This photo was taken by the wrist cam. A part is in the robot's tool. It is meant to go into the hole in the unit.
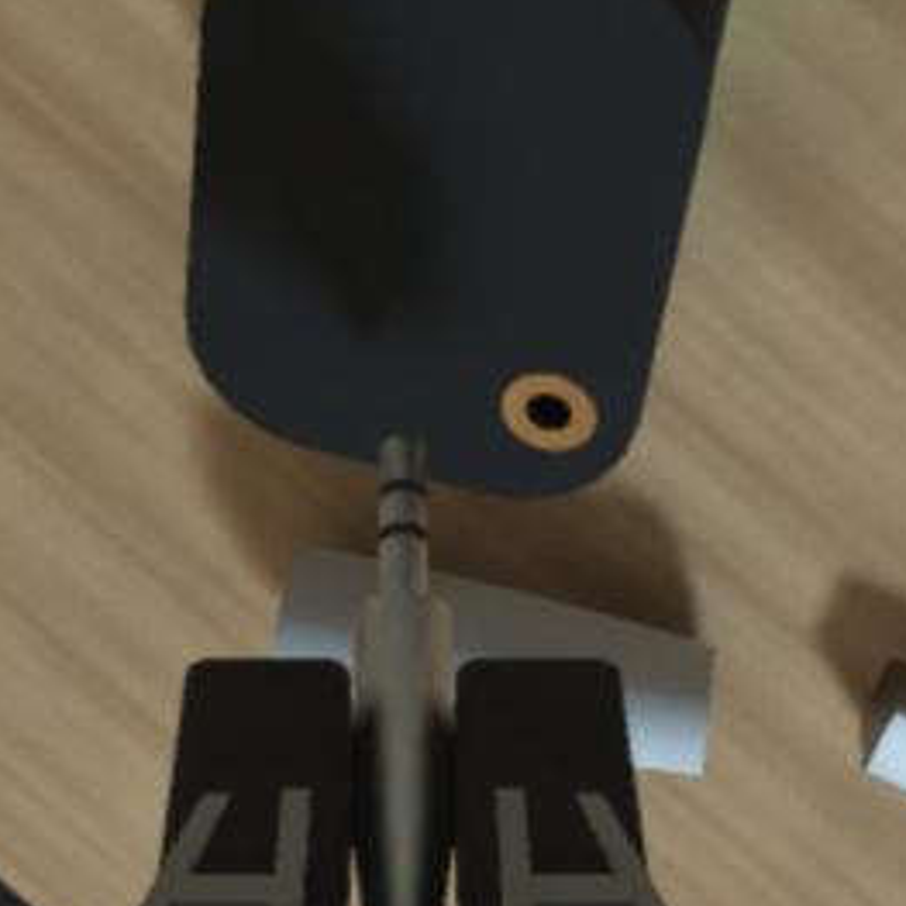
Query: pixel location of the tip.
(403, 442)
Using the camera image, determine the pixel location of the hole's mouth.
(548, 412)
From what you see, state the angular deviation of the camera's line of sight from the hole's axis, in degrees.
42 degrees
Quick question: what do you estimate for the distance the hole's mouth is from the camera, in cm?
14.1 cm
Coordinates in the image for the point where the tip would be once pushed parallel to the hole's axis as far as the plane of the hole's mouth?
(422, 385)
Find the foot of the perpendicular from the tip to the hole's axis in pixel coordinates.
(534, 471)
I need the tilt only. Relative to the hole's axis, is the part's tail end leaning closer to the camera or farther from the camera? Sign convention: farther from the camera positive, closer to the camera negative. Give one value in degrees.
13
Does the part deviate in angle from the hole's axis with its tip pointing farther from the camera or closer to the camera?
closer
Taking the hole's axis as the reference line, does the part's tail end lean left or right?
right
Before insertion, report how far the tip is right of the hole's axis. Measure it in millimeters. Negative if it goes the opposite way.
-10.3
